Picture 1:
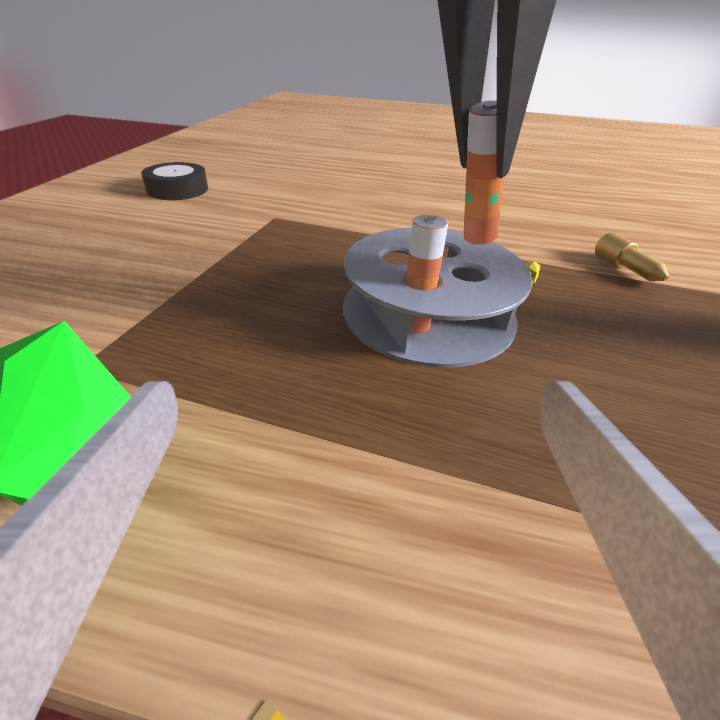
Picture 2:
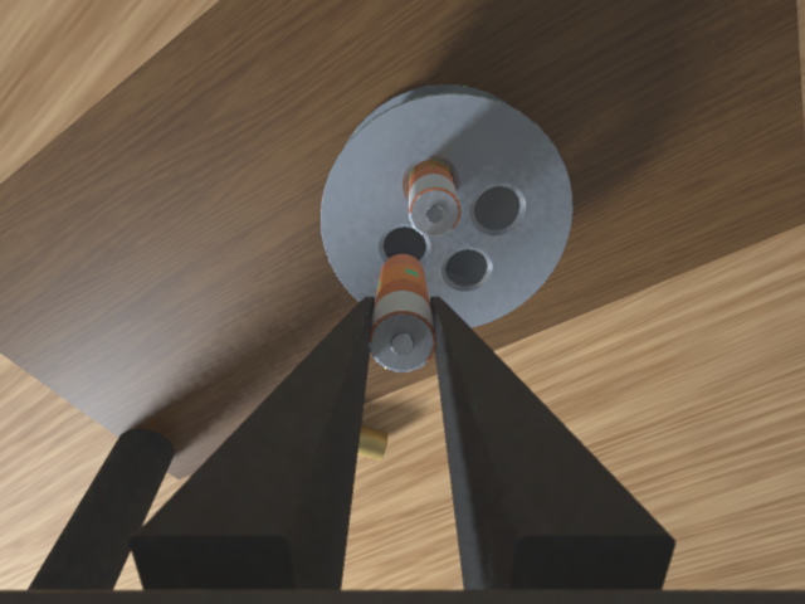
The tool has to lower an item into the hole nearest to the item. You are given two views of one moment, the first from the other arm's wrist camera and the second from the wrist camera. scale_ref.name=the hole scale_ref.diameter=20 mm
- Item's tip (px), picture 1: (480, 235)
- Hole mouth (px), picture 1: (469, 271)
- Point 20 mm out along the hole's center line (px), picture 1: (476, 239)
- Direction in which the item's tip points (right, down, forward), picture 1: [0.14, 0.67, 0.73]
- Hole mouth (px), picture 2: (404, 248)
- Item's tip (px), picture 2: (402, 275)
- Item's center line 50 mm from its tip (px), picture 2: (402, 321)
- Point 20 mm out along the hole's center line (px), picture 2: (404, 268)
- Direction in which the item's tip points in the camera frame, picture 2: [0.00, -0.34, 0.94]
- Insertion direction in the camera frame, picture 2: [0.02, -0.54, 0.84]
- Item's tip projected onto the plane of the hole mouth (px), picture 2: (403, 252)
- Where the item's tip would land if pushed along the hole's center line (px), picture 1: (472, 270)
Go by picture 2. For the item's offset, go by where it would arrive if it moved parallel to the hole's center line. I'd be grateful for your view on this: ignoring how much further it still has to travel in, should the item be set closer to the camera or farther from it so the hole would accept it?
closer
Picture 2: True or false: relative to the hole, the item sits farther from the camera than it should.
True
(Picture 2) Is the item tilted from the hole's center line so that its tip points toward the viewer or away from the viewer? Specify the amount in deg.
Away, 13°
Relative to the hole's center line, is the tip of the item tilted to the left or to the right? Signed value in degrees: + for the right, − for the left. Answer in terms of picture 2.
-1
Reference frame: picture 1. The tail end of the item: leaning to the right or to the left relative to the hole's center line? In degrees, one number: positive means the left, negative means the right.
7
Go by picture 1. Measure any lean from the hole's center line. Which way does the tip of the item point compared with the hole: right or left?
Right
